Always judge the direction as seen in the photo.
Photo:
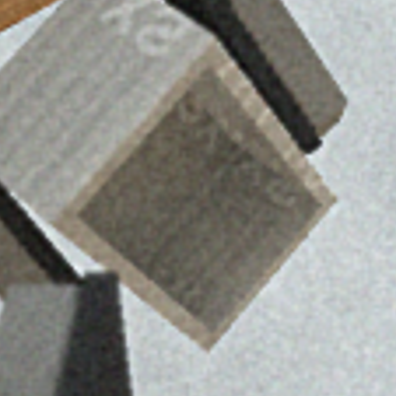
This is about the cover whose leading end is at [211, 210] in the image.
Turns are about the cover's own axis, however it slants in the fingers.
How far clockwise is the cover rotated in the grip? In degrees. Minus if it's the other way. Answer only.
-9
